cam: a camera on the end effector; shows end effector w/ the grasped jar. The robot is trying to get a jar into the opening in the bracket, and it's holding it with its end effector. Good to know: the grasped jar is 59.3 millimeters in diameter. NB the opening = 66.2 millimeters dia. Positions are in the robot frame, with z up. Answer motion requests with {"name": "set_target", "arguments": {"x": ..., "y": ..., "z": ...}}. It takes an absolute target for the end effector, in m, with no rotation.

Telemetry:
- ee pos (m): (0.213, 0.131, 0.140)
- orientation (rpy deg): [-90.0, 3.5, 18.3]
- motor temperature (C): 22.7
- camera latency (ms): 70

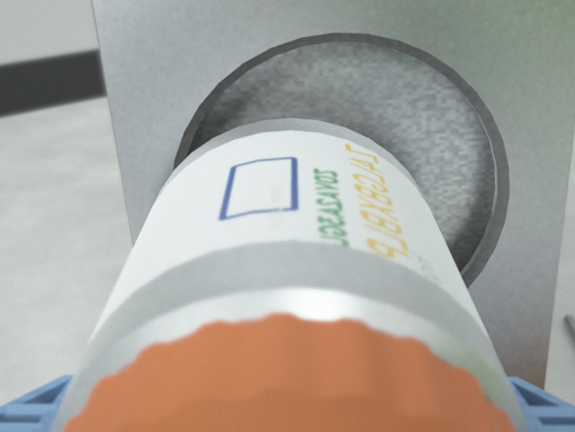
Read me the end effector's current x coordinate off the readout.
0.213
